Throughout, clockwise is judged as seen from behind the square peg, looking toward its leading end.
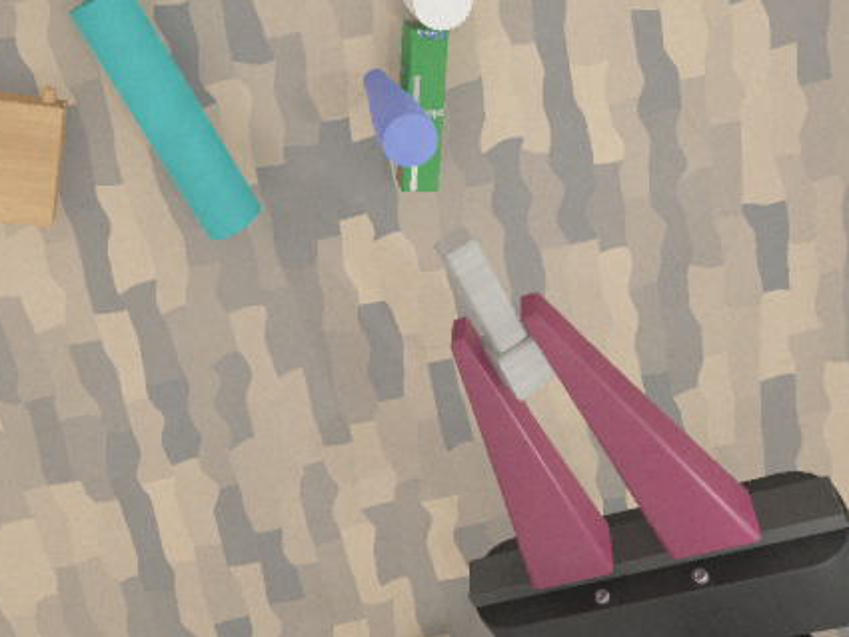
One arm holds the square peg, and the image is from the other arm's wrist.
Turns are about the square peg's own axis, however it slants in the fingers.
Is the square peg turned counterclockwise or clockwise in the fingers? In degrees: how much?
28.3° clockwise

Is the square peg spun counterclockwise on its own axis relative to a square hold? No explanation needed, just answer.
no
